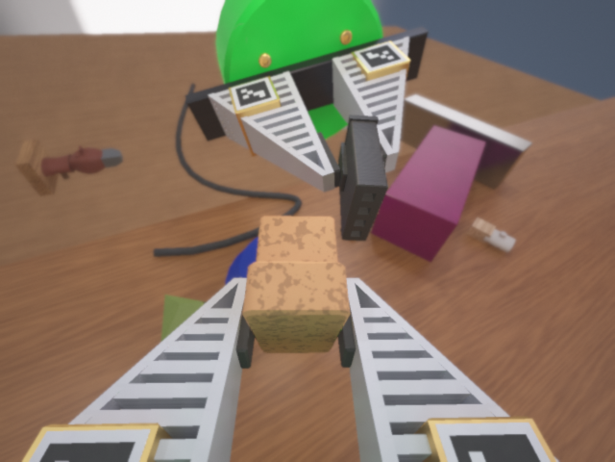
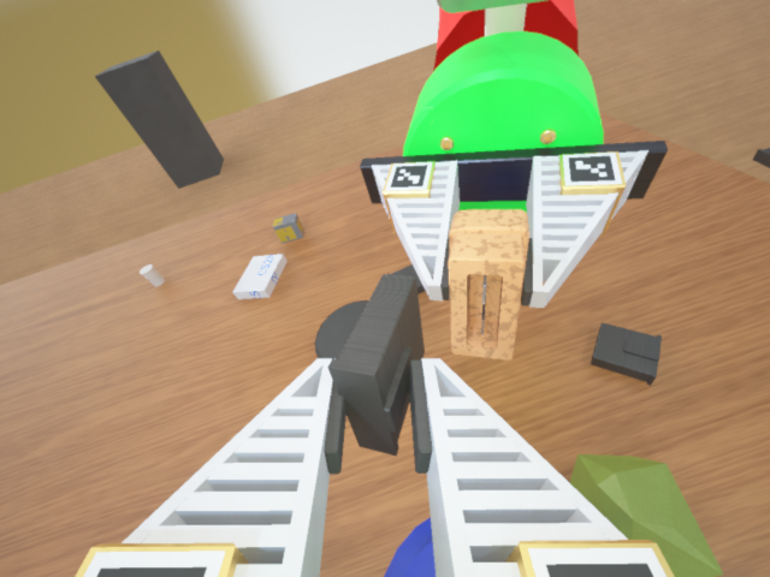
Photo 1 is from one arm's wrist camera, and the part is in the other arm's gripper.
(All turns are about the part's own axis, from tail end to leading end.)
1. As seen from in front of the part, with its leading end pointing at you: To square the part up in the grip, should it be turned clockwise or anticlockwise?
anticlockwise

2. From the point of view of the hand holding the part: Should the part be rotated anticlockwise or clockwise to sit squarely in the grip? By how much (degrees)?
clockwise, 10.1 degrees

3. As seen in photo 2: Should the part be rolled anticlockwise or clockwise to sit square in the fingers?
clockwise
